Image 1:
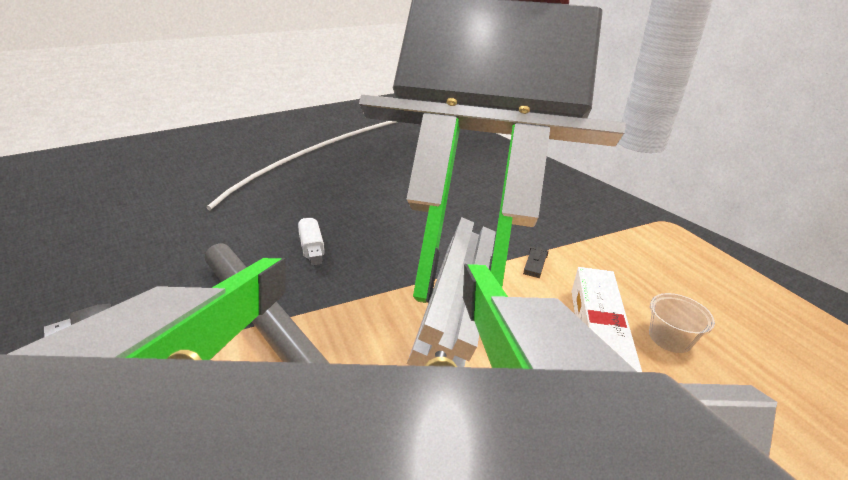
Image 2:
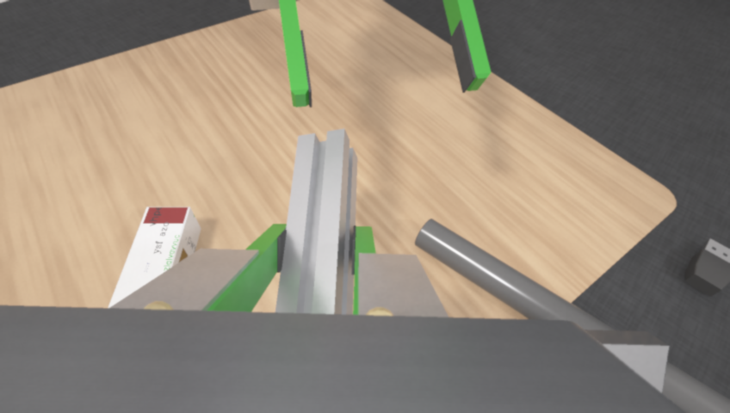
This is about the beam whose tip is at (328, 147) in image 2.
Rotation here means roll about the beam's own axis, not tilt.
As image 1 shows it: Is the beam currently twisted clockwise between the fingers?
yes
